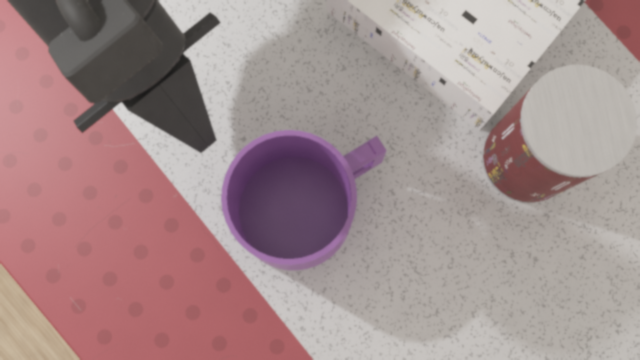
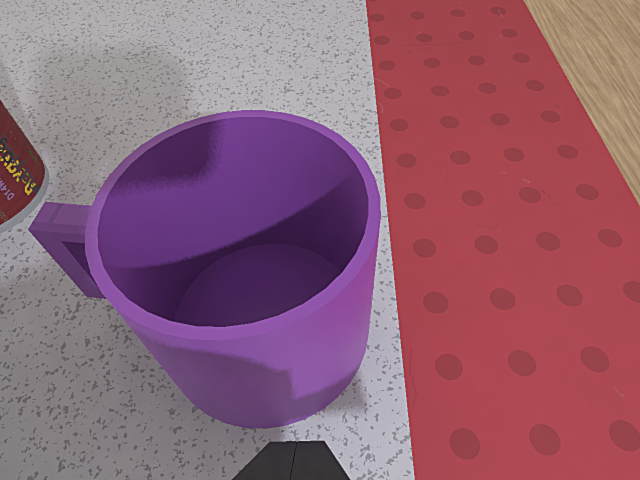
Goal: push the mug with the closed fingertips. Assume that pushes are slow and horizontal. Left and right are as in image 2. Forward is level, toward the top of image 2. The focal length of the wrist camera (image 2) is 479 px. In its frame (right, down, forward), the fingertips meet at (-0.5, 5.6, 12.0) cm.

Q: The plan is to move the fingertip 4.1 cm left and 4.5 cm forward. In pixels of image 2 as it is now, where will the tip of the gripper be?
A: (170, 307)

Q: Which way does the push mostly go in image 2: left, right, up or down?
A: up

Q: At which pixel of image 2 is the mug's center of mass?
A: (241, 283)

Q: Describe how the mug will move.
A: It slides, and turns clockwise by about 25° (seen from above).

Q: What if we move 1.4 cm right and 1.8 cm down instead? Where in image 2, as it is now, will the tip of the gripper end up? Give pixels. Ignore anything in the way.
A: (353, 476)

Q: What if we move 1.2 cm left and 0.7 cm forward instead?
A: (254, 432)

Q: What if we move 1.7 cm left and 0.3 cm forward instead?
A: (231, 449)
